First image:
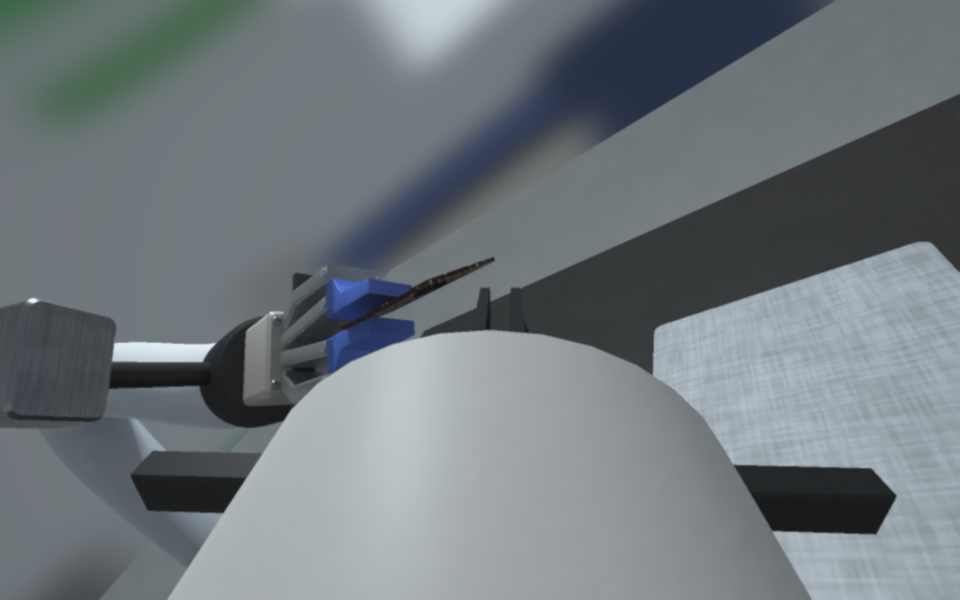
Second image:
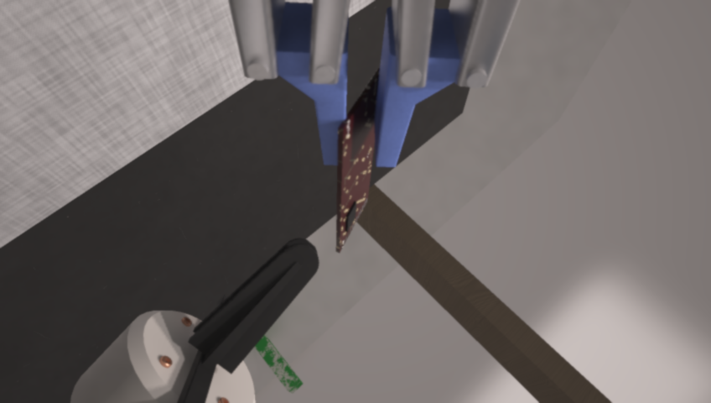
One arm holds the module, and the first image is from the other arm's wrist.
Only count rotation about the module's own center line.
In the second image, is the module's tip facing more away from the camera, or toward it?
Away
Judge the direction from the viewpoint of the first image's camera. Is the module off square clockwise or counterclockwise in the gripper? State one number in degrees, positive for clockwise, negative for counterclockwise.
-24
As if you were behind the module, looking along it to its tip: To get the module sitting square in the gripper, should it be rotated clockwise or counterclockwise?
Counterclockwise
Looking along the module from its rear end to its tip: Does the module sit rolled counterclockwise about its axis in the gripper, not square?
No
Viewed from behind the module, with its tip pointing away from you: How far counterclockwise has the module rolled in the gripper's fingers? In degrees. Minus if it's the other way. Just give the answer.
-24
